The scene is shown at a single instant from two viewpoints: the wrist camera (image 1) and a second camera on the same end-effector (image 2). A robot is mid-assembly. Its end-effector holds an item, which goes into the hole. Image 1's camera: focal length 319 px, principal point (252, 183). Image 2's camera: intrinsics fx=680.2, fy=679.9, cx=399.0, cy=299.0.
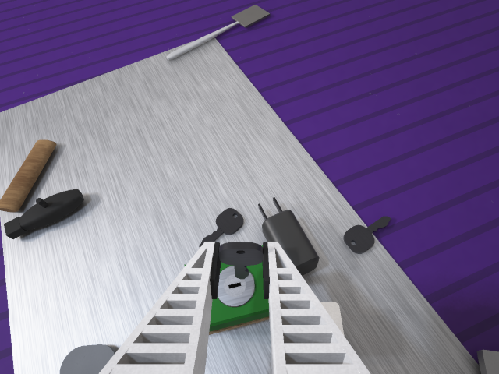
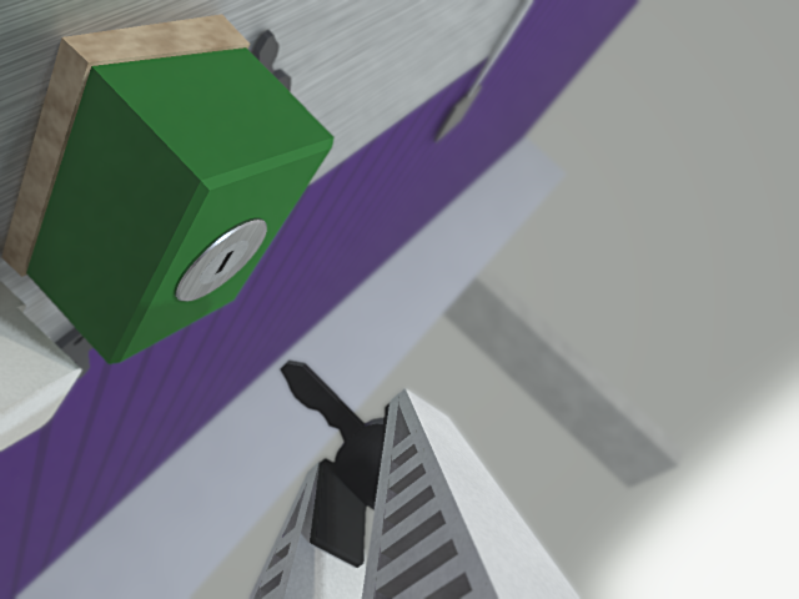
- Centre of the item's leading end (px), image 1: (242, 277)
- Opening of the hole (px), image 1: (234, 285)
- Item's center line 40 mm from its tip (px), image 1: (240, 246)
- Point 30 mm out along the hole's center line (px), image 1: (228, 274)
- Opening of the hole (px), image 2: (224, 262)
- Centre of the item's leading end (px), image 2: (283, 364)
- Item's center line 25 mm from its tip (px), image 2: (365, 446)
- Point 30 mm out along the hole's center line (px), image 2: (320, 364)
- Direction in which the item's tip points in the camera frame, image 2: [-0.70, -0.72, -0.05]
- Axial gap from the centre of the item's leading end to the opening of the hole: 24.3 mm
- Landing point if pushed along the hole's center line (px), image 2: (207, 283)
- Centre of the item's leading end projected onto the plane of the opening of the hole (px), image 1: (245, 285)

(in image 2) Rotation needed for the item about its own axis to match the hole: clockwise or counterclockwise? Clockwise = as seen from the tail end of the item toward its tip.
Counterclockwise

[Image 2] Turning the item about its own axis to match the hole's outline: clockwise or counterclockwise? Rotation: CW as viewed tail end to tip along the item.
Counterclockwise

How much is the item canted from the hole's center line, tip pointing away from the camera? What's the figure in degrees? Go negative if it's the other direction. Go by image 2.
-8

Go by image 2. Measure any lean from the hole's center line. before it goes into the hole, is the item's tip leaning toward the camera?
yes

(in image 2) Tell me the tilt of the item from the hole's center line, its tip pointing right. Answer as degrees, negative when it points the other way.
-1

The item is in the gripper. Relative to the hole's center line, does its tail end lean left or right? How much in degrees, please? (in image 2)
Right, 1 degree

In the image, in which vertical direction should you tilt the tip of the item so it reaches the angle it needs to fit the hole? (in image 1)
Up

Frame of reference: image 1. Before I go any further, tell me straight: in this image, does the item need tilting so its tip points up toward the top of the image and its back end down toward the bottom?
Yes
